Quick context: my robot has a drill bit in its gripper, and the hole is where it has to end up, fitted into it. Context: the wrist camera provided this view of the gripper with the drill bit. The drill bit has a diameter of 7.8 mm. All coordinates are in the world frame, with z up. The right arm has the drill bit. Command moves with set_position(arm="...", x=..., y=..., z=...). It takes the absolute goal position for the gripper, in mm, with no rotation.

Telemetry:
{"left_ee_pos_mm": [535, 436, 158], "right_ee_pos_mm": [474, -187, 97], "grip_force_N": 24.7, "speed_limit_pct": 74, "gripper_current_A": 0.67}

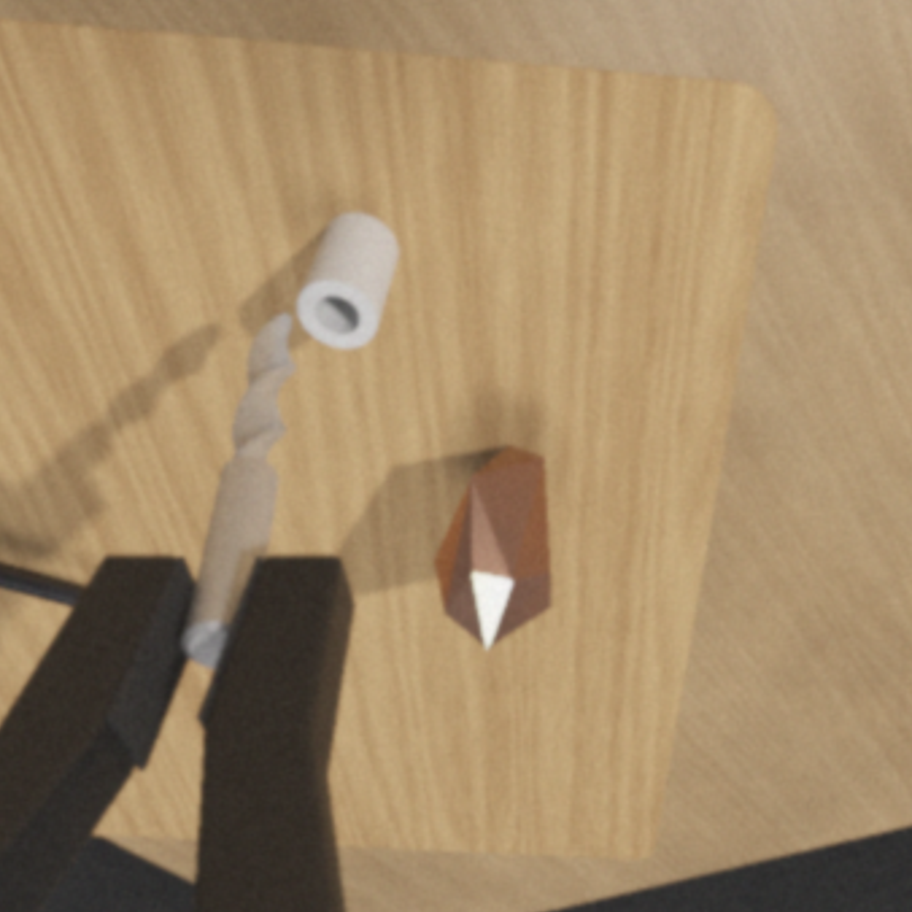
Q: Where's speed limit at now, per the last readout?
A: 74%
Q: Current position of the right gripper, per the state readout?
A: [474, -187, 97]
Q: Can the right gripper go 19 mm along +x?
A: set_position(arm="right", x=493, y=-187, z=97)
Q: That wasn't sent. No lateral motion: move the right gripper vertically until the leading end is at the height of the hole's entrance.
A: set_position(arm="right", x=474, y=-187, z=92)
